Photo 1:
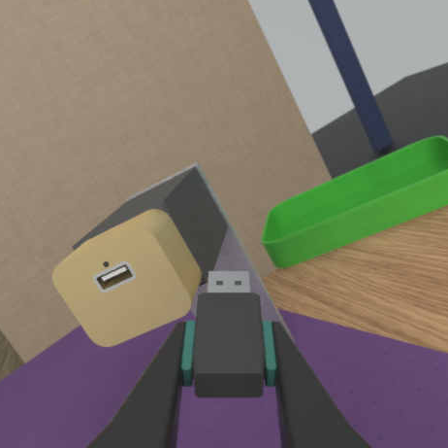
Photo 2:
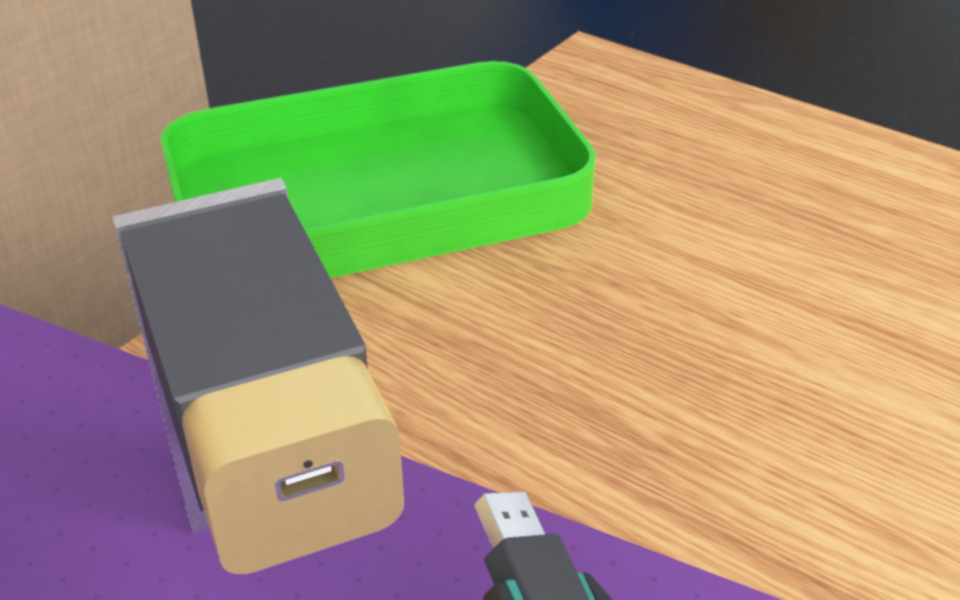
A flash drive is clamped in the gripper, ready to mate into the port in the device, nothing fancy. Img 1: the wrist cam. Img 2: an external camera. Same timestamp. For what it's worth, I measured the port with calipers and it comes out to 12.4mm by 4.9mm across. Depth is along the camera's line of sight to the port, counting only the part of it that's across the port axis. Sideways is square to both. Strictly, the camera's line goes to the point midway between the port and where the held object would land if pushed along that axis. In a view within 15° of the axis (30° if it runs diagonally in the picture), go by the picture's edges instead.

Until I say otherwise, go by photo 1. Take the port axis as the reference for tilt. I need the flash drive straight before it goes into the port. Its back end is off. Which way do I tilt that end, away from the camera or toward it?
Toward the camera.
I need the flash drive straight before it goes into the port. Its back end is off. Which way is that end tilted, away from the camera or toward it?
Away from the camera.
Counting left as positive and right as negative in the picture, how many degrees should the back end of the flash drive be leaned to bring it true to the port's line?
11°
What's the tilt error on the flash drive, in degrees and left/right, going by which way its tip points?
11° left
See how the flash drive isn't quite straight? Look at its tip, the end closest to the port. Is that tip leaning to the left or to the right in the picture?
Left
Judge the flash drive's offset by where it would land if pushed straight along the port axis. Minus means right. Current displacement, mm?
-31.5 mm
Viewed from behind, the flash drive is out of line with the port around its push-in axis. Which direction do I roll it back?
Counterclockwise
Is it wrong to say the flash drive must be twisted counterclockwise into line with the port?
No
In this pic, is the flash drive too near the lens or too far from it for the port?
Too near
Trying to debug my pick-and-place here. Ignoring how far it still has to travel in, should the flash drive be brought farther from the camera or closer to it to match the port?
Farther
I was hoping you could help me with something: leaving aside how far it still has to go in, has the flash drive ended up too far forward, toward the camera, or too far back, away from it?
forward
